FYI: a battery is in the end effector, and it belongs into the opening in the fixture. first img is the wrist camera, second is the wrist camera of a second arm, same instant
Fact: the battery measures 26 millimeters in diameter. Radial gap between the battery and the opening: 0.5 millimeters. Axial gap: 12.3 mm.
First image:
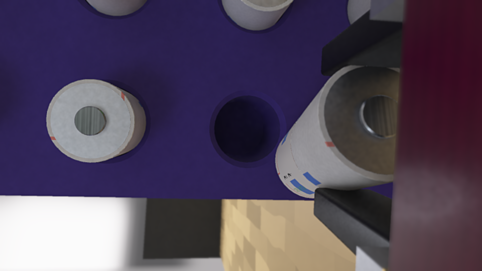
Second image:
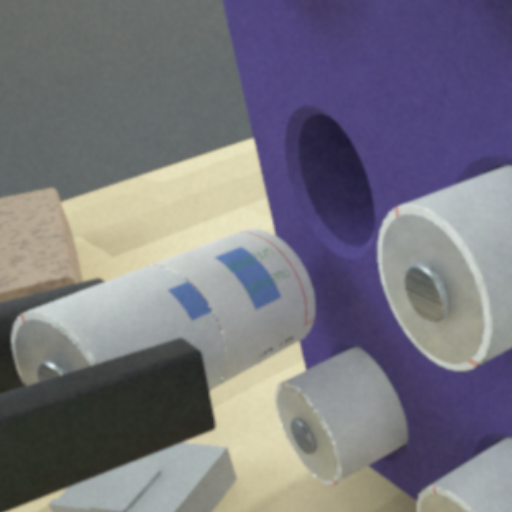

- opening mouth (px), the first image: (248, 129)
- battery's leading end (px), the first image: (310, 161)
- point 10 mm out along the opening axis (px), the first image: (253, 129)
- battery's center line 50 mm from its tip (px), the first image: (380, 117)
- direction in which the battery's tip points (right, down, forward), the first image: [-0.06, 0.27, 0.96]
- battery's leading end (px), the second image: (269, 287)
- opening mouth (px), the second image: (327, 185)
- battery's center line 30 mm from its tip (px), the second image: (157, 339)
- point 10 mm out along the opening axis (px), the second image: (284, 199)
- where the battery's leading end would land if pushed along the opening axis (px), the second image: (317, 268)
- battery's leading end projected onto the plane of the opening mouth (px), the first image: (298, 158)
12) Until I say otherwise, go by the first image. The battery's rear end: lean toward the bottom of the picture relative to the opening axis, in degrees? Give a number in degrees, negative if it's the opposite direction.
-16
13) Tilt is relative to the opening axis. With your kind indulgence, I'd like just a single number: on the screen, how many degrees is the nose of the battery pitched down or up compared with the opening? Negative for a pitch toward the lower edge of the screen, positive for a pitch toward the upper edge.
-16°
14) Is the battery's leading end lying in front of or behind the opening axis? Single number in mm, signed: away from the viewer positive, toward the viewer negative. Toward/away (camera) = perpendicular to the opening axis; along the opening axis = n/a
+22.8
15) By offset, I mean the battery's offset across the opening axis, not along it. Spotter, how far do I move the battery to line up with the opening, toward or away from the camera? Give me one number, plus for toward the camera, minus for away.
+22.8 mm
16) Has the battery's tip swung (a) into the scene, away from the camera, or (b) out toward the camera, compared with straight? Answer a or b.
a
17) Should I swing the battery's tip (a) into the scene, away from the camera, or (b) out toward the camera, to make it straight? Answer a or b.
b
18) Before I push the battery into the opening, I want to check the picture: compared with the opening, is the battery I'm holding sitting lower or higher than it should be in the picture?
lower
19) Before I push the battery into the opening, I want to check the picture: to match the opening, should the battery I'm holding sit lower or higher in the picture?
higher
